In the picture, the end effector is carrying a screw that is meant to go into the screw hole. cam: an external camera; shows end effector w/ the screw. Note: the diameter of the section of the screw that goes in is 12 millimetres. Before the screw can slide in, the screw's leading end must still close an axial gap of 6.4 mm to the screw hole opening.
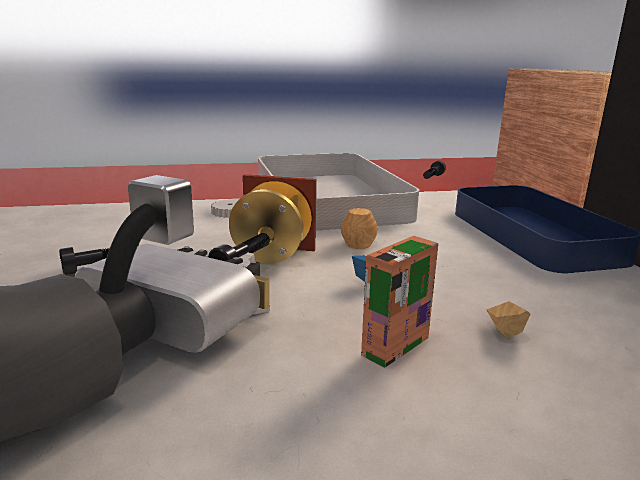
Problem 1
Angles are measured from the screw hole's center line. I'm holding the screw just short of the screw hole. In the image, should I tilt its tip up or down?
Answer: Up
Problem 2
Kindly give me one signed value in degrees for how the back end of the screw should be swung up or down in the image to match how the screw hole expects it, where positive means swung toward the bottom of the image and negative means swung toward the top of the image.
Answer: +1.6°
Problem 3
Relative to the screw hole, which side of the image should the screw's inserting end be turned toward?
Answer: Left
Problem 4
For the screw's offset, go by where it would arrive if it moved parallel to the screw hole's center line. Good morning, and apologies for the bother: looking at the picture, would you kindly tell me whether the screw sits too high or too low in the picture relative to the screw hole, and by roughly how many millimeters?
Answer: Too low, by 2 mm
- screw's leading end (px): [264, 239]
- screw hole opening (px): [266, 234]
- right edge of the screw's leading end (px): [270, 240]
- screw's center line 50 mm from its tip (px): [229, 257]
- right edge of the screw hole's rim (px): [273, 235]
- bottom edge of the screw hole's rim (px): [266, 241]
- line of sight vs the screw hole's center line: 26.9 deg
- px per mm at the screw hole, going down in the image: 1.1
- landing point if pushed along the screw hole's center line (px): [266, 236]
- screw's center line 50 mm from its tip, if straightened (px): [244, 260]
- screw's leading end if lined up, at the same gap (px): [264, 237]
